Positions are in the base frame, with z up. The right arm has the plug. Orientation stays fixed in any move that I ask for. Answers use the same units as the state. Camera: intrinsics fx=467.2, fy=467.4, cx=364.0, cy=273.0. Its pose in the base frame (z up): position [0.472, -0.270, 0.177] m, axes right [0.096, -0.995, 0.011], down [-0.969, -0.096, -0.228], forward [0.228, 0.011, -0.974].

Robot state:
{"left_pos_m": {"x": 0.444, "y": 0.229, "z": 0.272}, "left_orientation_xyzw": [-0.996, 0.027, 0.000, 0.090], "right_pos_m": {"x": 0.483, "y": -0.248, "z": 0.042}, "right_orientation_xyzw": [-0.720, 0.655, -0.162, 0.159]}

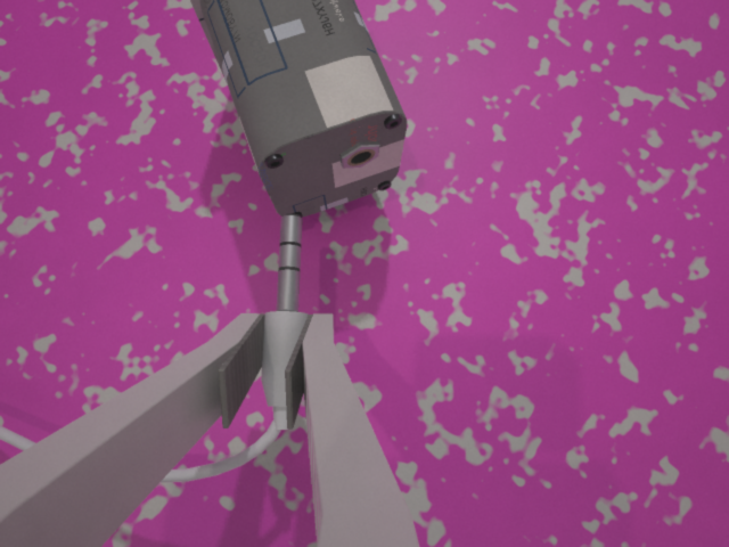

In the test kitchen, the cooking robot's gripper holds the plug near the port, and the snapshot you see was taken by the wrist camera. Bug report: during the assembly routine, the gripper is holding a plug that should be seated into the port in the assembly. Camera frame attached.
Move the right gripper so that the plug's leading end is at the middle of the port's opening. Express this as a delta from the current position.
{"x": 0.020, "y": -0.019, "z": 0.002}

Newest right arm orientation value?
[-0.720, 0.655, -0.162, 0.159]
